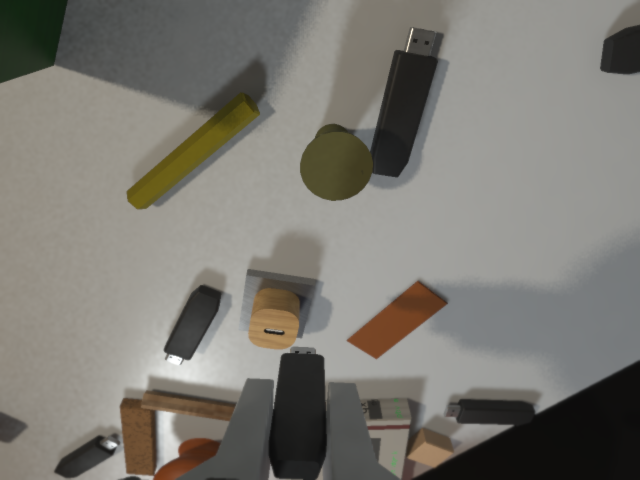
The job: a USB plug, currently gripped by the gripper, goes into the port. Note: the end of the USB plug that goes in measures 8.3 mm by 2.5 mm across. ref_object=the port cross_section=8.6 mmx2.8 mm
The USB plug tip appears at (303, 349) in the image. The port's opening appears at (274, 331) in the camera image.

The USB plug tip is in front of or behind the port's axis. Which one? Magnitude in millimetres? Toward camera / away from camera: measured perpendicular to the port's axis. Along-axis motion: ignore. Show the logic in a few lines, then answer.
Tip at (303, 349), port at (274, 331)
Gap along the axis ≈ 29.2 mm
Pushed straight in, it lands at (303, 292)
Its miss has a component of 40.9 px toward the viewer
Scale that way ≈ 1.94 px/mm
Offset = 40.9 / 1.94 = 21.1 mm
Answer: 21.1 mm in front
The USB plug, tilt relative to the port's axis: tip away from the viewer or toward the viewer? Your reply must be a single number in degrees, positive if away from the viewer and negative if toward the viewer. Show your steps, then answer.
If it were straight, the USB plug would be seen about 46° from end-on
It's seen about 32° from end-on
Its rear end leans 46 - 32 = 14° toward the viewer, so its tip points away from the viewer
Answer: +14
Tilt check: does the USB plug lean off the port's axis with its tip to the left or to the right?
right
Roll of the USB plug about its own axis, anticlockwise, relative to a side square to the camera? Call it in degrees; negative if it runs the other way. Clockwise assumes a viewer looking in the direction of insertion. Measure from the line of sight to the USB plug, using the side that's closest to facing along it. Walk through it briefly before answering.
Across its tip, its midline runs from (290, 349) to (315, 350)
Square to the camera, that would run from (290, 349) to (315, 350)
So it's rolled about 0°
Answer: 0
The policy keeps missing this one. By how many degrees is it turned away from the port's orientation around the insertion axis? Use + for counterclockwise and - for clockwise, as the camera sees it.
8°
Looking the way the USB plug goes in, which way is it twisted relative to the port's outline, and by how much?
Counterclockwise, 8°
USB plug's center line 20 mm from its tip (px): (300, 390)
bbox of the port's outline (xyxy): [263, 328, 284, 335]
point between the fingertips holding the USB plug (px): (299, 421)
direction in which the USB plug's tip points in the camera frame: [-0.01, -0.30, 0.95]
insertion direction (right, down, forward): [-0.02, -0.53, 0.85]
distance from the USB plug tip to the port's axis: 23.6 mm
